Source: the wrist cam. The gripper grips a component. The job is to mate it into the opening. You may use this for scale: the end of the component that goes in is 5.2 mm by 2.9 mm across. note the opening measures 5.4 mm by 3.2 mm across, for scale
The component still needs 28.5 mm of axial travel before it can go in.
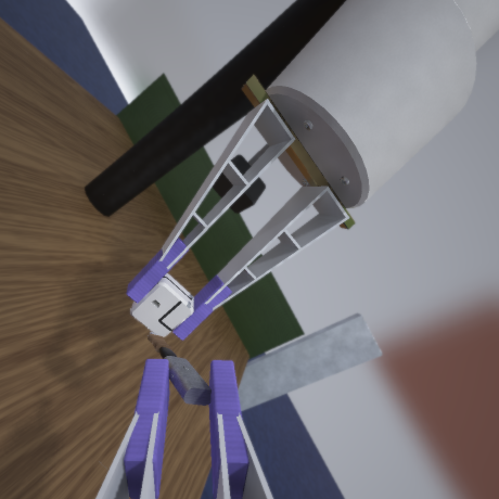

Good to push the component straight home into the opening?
No. Tilt the component's rear end 22° to the left and 15° away from the viewer, pivoting on its tip. Twist it 19° clockwise, as seen from its rear end. Shift the component 2 mm to the left and 3 mm toward the viewer. Then push it straight in.

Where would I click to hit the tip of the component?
[152, 334]

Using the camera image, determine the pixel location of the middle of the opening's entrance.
[156, 303]

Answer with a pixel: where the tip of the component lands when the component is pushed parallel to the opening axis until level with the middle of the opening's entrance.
[158, 307]

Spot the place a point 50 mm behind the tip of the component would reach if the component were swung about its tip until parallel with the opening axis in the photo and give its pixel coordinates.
[136, 408]
